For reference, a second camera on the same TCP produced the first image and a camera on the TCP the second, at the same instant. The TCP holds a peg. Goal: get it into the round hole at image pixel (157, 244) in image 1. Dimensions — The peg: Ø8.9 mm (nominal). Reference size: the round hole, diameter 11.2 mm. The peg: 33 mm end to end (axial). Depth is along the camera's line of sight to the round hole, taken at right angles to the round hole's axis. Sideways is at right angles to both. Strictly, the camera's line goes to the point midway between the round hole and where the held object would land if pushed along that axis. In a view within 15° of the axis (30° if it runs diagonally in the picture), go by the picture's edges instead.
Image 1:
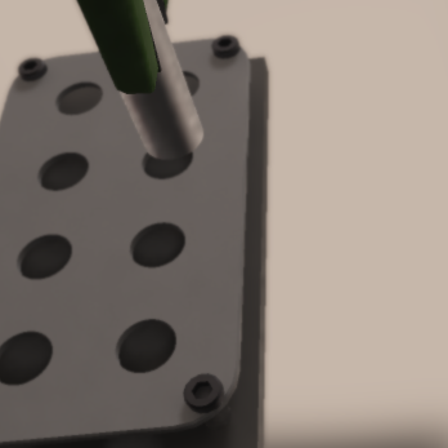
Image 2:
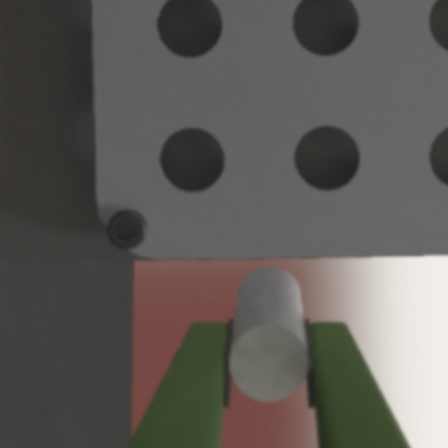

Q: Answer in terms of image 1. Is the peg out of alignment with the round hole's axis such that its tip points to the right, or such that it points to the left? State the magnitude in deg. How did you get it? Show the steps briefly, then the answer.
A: Tip at x=173, y=137
10 mm back along its center line: x=152, y=85
If it were straight, that would be at x=152, y=85
The difference has a component of 0.0 px to the right
At about 7.34 px/mm, that's 0.0 / 7.34 = 0.0 mm
Its rear end leans asin(0.0 / 10) = 0° that way
=> 0°
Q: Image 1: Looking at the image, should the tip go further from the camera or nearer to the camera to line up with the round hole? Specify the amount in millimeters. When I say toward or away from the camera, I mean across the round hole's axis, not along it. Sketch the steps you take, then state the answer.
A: Tip at x=173, y=137, round hole at x=157, y=244
Gap along the axis ≈ 36.9 mm
Pushed straight in, it lands at x=231, y=278
Its miss has a component of 61.2 px nearer to the camera
Scale that way ≈ 4.01 px/mm
Offset = 61.2 / 4.01 = 15.3 mm
=> 15.3 mm further
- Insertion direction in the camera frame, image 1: [0.09, 0.55, 0.83]
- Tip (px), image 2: x=268, y=297
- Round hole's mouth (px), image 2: x=327, y=158
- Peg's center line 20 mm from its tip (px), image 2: x=268, y=334
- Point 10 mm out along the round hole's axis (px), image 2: x=330, y=165
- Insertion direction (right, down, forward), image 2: [0.00, -0.08, 1.00]
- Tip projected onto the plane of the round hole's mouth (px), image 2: x=268, y=248
